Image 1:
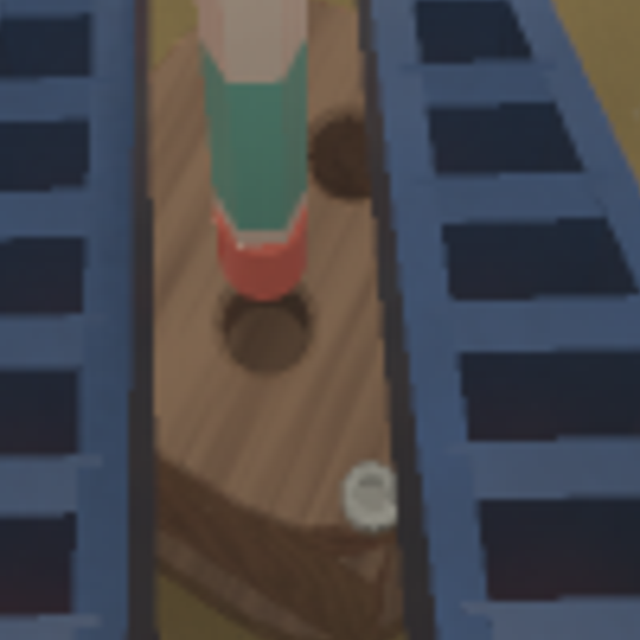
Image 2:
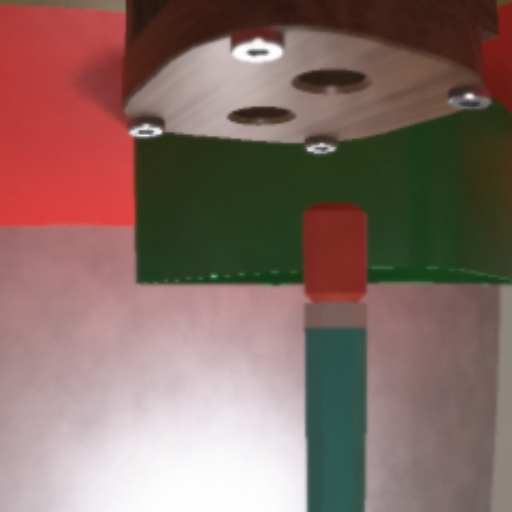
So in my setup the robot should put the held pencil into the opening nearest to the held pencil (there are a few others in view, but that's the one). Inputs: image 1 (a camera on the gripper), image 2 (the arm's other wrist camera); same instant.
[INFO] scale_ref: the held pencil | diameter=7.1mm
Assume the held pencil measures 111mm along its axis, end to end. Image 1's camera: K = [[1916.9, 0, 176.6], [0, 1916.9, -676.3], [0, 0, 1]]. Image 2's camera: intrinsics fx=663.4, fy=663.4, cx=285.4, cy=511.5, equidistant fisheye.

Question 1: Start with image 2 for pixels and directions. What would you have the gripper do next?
It's lined up and straight, so slide it straight in.
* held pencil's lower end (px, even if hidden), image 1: (263, 257)
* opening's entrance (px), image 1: (266, 323)
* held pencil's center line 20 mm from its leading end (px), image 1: (258, 154)
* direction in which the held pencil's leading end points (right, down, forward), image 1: [0.05, 0.72, 0.70]
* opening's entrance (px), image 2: (331, 82)
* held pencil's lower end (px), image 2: (334, 205)
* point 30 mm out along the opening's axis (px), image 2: (335, 337)
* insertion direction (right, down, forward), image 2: [-0.02, -0.95, -0.30]
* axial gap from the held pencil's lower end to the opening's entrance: 14.9 mm
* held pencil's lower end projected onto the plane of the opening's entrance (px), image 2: (331, 82)
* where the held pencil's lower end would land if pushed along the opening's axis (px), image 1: (266, 323)
